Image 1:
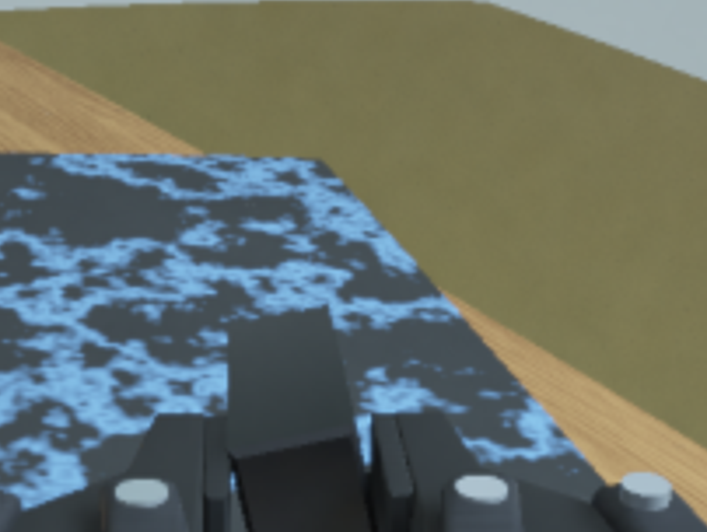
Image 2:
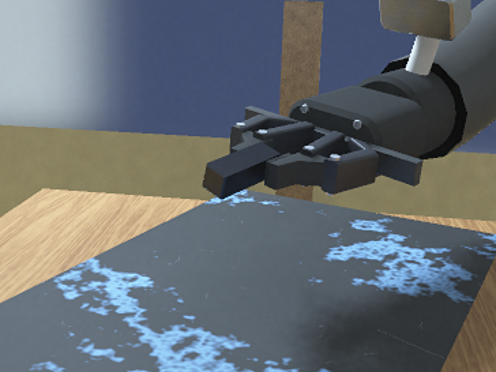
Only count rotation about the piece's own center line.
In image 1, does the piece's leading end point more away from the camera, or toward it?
away
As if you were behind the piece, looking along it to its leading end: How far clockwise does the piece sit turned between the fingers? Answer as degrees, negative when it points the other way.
-12
